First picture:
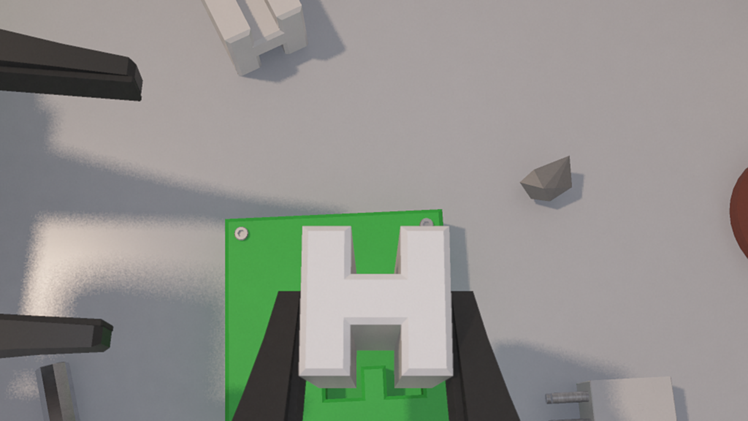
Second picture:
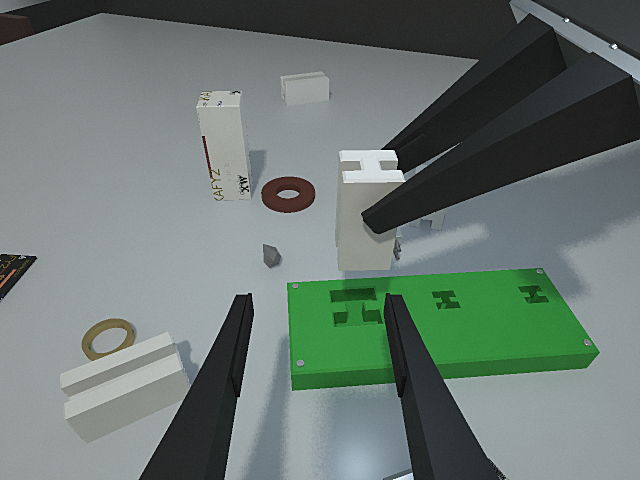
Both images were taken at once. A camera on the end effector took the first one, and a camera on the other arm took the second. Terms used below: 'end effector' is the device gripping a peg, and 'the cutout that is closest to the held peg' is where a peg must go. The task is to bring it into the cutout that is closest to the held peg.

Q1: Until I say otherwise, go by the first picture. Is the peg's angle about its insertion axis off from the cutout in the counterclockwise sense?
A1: No.
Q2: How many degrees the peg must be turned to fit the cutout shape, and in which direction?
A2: 3° counterclockwise
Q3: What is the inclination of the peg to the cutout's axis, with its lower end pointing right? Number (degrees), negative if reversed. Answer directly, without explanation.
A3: 0
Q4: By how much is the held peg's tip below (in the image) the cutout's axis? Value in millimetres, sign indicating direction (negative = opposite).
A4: 0
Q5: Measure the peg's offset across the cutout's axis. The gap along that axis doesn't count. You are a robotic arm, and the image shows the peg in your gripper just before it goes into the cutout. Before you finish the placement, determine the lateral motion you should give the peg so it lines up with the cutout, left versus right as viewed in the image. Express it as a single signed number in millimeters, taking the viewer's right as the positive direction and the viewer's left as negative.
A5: -1 mm
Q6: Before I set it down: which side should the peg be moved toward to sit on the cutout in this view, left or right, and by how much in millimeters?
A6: Left, 1 millimeter
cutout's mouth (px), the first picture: (372, 347)
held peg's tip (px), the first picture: (375, 332)
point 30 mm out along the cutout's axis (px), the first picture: (372, 337)
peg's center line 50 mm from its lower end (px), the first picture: (375, 303)
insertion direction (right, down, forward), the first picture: [0.00, 0.25, 0.97]
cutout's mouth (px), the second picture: (355, 305)
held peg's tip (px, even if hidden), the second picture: (361, 254)
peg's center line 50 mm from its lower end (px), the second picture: (369, 176)
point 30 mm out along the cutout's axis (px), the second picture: (359, 271)
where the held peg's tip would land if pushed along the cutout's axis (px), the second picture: (355, 304)
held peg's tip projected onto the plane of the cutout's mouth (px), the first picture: (375, 347)
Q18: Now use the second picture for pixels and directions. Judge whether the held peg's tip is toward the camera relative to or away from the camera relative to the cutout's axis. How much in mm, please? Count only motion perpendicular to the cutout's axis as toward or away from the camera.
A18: away, 1 mm
